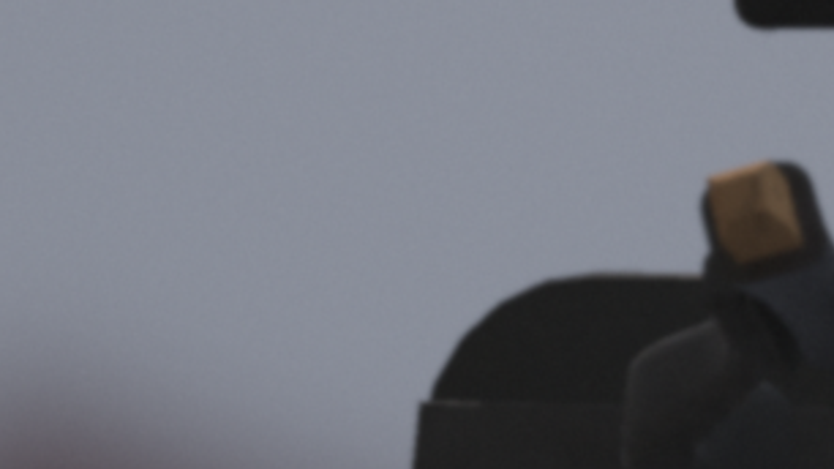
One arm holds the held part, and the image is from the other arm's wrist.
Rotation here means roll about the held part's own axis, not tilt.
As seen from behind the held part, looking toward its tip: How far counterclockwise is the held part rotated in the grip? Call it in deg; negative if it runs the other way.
-16
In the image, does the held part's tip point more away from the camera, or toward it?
Toward
